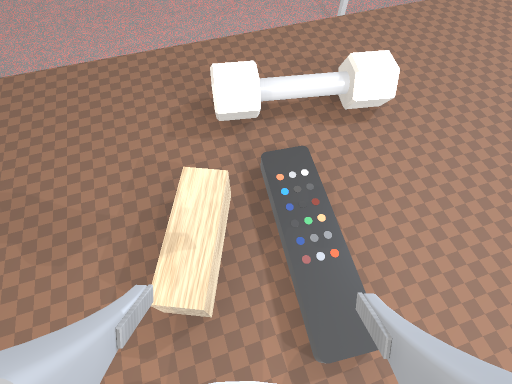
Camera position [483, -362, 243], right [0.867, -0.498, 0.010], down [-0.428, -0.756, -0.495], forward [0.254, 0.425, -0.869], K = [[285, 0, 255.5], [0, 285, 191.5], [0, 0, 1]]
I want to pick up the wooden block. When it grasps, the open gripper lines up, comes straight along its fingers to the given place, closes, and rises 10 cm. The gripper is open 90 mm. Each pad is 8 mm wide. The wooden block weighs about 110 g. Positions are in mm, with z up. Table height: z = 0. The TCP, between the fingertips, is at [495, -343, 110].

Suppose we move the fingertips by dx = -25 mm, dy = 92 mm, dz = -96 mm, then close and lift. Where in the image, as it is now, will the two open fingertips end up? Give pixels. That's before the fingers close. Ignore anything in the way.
[122, 231] and [227, 235]

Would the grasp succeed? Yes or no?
Yes

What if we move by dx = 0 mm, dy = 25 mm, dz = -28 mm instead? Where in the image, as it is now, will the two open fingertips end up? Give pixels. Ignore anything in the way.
[153, 262] and [312, 268]
